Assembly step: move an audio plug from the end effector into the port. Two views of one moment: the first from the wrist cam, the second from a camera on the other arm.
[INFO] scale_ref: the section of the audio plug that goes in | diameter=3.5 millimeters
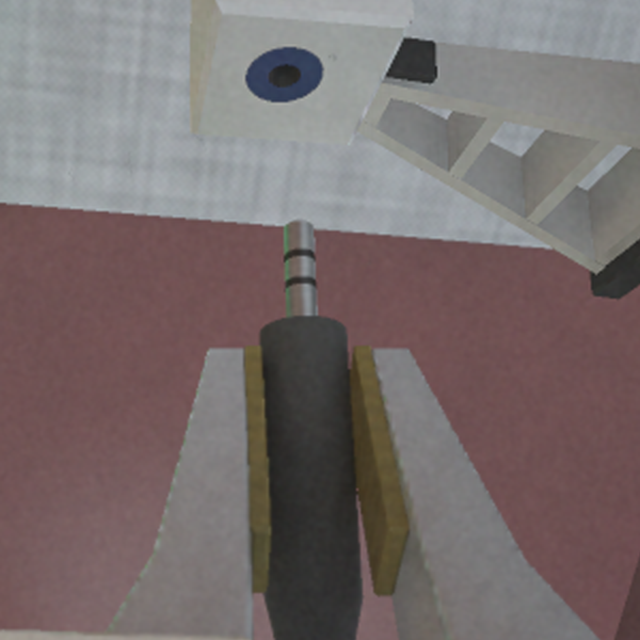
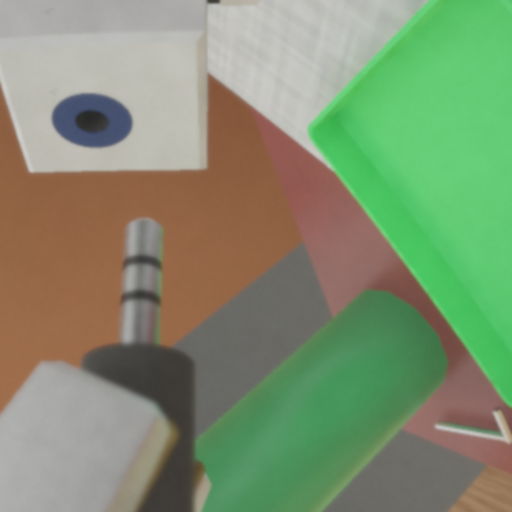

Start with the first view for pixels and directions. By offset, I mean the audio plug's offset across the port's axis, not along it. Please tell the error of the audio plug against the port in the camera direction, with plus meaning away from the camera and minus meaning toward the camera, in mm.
+7.3 mm
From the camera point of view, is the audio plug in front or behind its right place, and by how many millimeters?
Behind, 7.3 mm
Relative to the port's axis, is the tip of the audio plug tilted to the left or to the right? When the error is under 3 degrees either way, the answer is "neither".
neither
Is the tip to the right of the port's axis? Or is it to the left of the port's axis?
Right
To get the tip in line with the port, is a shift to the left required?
Yes
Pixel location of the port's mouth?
(284, 75)
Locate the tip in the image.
(298, 224)
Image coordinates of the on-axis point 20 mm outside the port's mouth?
(292, 223)
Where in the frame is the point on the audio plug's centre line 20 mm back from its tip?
(304, 384)
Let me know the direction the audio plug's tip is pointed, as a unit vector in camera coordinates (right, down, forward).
[0.03, -0.93, 0.36]
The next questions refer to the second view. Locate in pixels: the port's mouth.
(92, 121)
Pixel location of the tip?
(144, 225)
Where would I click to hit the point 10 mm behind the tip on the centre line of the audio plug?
(139, 322)
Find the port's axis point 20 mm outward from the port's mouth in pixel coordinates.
(72, 280)
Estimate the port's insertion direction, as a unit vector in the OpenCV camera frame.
[0.00, -0.88, 0.48]
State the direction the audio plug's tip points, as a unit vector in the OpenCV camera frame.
[-0.01, -0.89, 0.46]
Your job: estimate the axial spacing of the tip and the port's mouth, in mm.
15.7 mm
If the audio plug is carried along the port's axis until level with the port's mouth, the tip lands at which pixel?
(152, 103)
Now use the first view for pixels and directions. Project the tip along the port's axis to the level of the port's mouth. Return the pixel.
(292, 116)
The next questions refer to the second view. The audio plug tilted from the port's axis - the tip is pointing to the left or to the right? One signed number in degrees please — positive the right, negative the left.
-1
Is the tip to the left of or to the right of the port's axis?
Right
